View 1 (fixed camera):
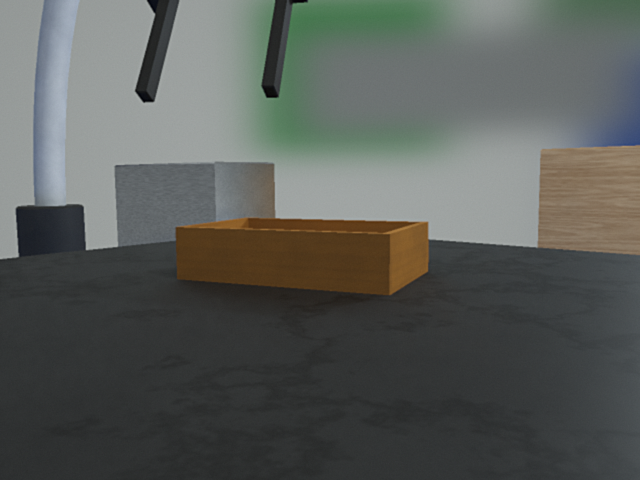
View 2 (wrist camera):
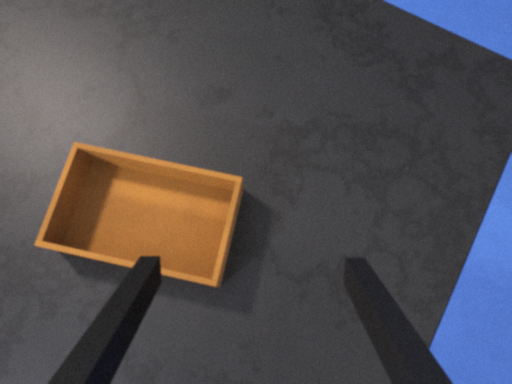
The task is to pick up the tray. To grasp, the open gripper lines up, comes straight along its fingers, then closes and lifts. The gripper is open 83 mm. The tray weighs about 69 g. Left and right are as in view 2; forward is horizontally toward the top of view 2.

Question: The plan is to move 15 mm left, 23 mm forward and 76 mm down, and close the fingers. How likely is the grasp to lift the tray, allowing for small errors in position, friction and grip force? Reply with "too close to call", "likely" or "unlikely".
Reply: unlikely

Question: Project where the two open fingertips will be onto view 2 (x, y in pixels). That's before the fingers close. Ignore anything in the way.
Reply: [169, 240] and [291, 240]

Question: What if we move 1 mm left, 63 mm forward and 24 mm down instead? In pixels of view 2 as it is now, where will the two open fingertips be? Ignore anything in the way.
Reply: [177, 157] and [323, 158]

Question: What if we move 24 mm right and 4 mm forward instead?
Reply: [213, 260] and [394, 261]
